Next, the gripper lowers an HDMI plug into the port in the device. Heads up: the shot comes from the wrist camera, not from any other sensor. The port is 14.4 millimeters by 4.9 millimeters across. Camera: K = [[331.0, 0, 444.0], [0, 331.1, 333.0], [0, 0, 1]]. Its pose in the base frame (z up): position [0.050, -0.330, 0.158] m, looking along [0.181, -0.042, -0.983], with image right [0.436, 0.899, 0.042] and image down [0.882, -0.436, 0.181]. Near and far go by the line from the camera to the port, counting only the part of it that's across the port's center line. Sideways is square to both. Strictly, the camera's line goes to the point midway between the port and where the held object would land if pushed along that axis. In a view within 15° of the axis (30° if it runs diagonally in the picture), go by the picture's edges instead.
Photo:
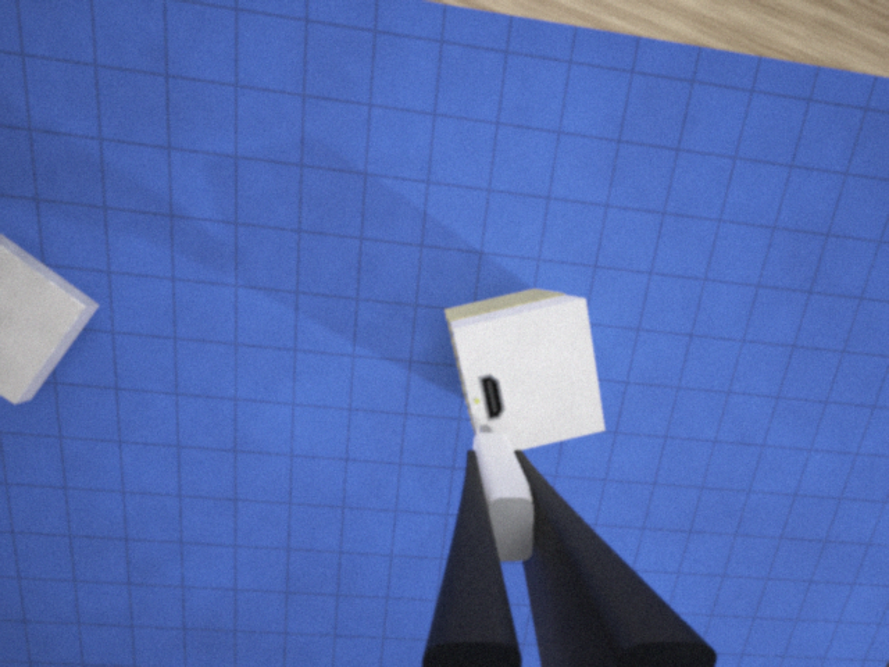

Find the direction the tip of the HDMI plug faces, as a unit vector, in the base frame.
[0.09, 0.00, -1.00]
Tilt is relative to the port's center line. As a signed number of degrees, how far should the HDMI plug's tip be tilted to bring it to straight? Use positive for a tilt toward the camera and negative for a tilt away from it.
+5°
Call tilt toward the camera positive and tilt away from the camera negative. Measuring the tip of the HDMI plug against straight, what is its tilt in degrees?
-5°
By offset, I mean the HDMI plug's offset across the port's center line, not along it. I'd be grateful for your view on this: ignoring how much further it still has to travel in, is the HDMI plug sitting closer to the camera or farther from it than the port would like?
farther
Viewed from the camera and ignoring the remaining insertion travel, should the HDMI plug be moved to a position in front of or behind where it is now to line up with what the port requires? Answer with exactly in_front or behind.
in_front
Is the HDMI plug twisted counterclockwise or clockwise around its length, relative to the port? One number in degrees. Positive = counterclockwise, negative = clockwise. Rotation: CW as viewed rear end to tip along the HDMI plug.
-13
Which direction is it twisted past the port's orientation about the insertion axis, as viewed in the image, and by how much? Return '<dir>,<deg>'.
clockwise,13
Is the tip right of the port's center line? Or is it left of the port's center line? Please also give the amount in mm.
left, 7.7 mm
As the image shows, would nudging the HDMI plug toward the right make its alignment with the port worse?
No
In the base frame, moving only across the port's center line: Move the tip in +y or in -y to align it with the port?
+y
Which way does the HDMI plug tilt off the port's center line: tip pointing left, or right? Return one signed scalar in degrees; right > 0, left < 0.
+1
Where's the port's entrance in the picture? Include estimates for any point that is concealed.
(492, 397)
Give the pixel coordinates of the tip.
(486, 444)
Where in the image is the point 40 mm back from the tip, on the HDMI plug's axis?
(510, 527)
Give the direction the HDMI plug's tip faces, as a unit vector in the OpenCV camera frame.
[0.00, -0.11, 0.99]
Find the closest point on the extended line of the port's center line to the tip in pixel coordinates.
(493, 400)
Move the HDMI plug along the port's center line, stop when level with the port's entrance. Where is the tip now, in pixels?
(485, 440)
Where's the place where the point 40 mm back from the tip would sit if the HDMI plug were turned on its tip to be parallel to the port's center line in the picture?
(517, 540)
